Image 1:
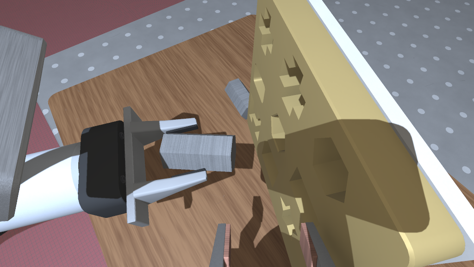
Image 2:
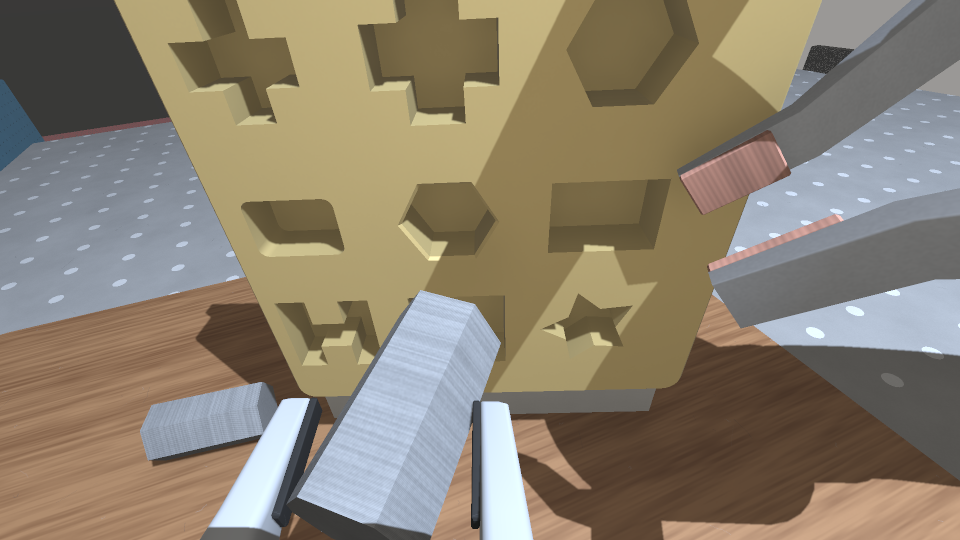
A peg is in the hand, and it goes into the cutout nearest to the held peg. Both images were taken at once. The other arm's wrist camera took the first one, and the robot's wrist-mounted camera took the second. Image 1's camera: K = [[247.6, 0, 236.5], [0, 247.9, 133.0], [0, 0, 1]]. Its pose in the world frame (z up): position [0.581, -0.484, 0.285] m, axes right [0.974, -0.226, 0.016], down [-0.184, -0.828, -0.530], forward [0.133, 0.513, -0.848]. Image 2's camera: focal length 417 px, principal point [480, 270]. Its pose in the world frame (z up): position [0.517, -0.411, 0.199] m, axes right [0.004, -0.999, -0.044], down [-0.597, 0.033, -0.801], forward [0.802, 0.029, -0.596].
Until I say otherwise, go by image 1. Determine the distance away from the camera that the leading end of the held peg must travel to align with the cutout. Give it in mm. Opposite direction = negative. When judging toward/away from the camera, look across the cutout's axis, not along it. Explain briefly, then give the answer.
Image 1: leading end at [233, 152], cutout at [277, 133]
Image 2: leading end at [449, 328], cutout at [448, 223]
Let g be the gap along the axis, d the offset away from image 1's camera, and s the offset downward in image 1
s ≈ 7.8 mm
In image 1 it looks 35.3 mm out along the axis: 0.96 g + 0.29 d - 0.01 s = 35.3
In image 2 it looks 29.0 mm out along the axis: 0.51 g + 0.82 d + 0.25 s = 29.0
Solving: g = 33.1 mm, d = 12.4 mm
So: -12.4

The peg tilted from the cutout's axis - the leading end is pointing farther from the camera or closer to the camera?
Closer

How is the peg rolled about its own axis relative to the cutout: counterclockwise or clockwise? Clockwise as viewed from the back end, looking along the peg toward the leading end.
Clockwise

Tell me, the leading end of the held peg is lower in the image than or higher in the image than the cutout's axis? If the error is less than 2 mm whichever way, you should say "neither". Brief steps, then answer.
Leading end at [233, 152], cutout at [277, 133]
Gap along the axis ≈ 33.2 mm
Pushed straight in, it lands at [275, 144]
Its miss has a component of 10.3 px down in the image
Scale that way ≈ 1.32 px/mm
Offset = 10.3 / 1.32 = 7.8 mm
So: Lower

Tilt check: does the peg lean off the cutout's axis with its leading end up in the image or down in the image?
Down

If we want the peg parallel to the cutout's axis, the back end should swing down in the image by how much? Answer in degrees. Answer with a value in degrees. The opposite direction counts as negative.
13
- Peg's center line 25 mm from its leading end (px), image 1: [201, 151]
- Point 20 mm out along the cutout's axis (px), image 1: [251, 138]
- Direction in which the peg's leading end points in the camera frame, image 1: [0.99, 0.03, -0.12]
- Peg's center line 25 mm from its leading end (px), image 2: [411, 407]
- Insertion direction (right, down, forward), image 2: [0.00, -0.60, 0.80]
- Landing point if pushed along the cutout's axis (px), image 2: [455, 260]

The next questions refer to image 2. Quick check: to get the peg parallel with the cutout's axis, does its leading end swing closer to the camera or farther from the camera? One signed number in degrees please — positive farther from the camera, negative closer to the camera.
9

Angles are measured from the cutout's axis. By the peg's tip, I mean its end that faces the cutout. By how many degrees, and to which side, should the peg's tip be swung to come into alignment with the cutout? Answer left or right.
17 degrees, left

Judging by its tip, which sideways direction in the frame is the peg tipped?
Right

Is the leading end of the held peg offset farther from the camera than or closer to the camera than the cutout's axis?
Farther

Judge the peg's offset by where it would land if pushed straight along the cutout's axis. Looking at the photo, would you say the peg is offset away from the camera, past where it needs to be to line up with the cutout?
Yes
